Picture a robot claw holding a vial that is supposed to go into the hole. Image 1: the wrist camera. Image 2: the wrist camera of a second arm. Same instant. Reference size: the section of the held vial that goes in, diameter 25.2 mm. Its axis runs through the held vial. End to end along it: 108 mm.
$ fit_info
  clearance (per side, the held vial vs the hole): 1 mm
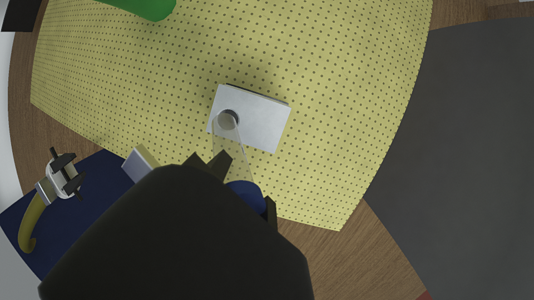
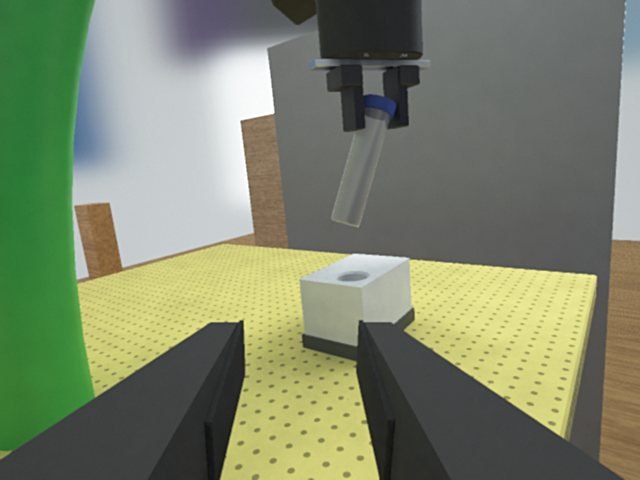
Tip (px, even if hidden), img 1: (223, 124)
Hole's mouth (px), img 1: (227, 120)
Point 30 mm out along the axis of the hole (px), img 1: (222, 124)
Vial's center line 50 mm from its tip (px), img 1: (228, 152)
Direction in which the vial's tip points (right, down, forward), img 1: [-0.27, -0.57, 0.78]
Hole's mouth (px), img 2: (351, 276)
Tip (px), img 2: (344, 223)
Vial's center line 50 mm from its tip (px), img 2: (360, 167)
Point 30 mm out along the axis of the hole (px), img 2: (349, 242)
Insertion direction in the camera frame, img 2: [0.09, 0.98, 0.19]
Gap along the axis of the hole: 45.6 mm
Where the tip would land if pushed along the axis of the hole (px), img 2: (348, 274)
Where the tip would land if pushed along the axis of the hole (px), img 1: (231, 117)
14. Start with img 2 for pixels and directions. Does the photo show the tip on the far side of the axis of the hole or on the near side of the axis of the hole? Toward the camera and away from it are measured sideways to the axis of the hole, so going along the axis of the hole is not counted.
Far side
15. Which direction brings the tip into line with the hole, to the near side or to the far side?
Near side
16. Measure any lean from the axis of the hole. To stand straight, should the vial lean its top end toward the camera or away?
toward
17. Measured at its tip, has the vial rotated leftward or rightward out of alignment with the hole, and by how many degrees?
Leftward, 20°
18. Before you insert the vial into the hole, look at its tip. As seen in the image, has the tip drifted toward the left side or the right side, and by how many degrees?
The left side, 20 degrees
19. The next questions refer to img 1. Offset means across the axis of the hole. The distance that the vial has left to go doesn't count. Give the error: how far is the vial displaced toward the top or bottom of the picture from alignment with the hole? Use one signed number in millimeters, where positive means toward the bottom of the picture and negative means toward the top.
-3.9 mm
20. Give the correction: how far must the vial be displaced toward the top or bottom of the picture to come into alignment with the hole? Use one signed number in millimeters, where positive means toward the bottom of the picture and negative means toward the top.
+3.9 mm
